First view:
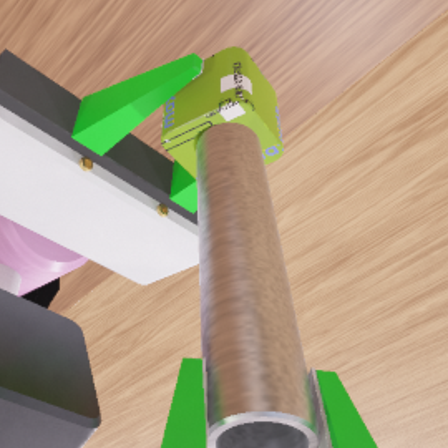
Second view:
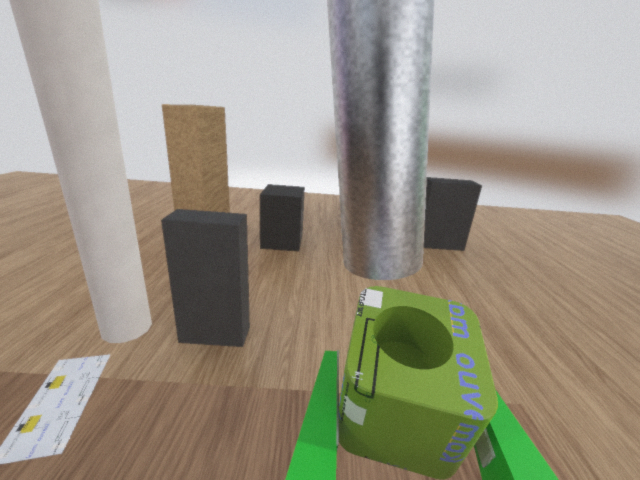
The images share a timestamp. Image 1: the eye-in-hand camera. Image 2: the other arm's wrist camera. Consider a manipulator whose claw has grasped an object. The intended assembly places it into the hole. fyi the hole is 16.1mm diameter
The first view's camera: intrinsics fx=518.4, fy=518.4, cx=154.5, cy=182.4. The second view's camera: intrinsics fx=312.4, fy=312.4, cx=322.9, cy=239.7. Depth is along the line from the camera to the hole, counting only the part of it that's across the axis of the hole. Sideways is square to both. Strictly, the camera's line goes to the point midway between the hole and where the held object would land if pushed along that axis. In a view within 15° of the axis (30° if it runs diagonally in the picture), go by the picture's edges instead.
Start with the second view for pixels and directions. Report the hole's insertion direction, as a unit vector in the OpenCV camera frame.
[-0.06, 0.84, 0.54]
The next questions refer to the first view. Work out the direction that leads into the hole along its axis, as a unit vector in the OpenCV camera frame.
[0.06, -0.77, 0.63]
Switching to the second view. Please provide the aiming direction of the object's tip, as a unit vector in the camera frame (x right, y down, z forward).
[0.08, 0.92, 0.38]
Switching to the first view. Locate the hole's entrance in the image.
(222, 144)
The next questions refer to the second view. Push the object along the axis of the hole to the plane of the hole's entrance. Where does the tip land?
(373, 303)
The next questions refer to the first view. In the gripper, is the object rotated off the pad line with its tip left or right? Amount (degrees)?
0°
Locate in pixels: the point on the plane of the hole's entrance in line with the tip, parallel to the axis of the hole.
(226, 115)
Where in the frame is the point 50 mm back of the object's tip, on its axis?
(247, 314)
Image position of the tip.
(228, 150)
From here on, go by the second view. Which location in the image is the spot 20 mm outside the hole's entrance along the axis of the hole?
(437, 255)
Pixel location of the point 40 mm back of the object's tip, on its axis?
(379, 31)
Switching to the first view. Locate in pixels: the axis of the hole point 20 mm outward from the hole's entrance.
(224, 201)
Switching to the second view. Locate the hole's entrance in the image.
(412, 334)
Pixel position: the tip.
(382, 260)
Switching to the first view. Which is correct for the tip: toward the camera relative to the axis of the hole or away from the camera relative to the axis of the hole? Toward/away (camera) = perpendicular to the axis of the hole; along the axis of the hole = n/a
toward
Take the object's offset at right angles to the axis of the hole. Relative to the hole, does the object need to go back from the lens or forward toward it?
Back from the lens, 10.7 mm.
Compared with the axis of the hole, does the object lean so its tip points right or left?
left
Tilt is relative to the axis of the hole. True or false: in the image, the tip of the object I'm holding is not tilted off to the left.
False
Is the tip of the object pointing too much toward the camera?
No
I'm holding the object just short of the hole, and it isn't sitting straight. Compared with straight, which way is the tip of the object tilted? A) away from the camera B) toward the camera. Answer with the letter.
A
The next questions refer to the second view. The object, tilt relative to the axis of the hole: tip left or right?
right
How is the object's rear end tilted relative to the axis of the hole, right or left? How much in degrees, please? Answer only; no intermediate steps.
left, 11°
